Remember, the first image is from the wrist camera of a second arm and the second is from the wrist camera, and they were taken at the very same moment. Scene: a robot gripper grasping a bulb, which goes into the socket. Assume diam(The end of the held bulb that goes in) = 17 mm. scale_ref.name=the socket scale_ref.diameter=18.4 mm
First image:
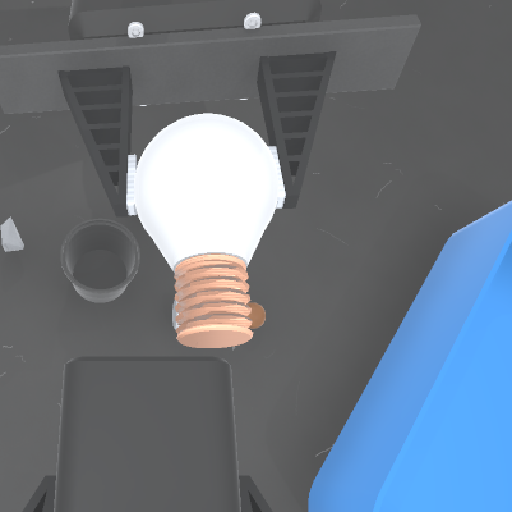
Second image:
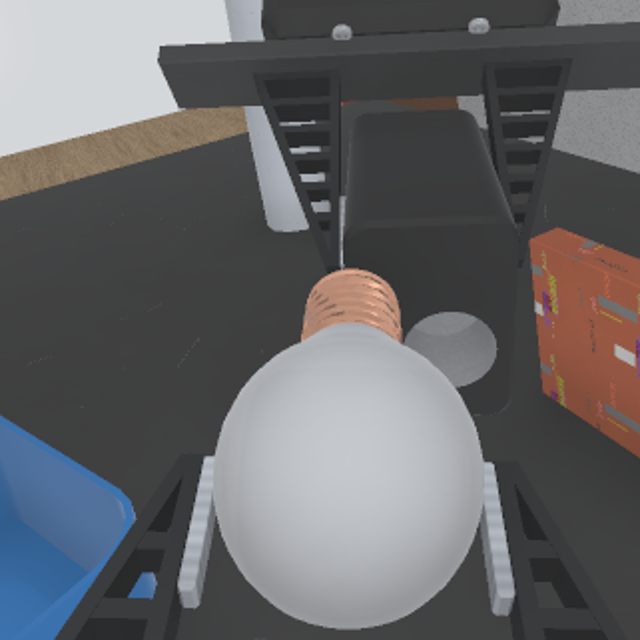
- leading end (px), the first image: (214, 339)
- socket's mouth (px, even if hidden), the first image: (133, 385)
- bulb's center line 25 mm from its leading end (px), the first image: (207, 236)
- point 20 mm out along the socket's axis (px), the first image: (134, 308)
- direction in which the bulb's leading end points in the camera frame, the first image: [0.01, 0.93, -0.36]
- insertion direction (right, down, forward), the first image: [0.00, 0.92, -0.38]
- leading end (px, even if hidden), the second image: (352, 307)
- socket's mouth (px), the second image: (449, 350)
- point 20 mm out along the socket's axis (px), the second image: (461, 426)
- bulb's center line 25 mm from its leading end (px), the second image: (350, 402)
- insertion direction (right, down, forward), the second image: [0.02, -0.41, 0.91]
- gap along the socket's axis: 6.8 mm
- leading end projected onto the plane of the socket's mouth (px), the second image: (353, 285)
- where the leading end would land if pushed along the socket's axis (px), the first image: (216, 371)
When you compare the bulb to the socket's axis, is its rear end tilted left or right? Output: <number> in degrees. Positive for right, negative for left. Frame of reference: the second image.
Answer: 1
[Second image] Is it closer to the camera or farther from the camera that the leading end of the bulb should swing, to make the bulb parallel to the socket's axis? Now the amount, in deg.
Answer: 2° closer
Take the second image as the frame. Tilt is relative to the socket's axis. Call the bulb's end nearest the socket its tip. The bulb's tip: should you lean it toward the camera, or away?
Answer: toward
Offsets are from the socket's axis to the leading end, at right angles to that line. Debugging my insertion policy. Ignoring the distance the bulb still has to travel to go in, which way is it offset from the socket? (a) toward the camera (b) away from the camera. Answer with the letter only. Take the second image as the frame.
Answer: a
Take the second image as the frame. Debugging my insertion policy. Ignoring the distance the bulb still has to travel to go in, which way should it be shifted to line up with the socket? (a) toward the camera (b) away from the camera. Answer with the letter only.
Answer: b
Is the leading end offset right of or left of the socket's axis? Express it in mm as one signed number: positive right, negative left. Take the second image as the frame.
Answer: -17.7
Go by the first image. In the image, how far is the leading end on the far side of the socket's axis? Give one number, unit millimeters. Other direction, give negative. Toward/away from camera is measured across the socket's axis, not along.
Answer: -14.8
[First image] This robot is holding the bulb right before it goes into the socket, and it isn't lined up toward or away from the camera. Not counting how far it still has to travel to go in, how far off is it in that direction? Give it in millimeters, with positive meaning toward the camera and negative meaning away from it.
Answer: +14.8 mm
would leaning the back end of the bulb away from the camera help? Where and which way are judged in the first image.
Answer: yes
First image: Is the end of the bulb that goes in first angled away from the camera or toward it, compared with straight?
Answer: away
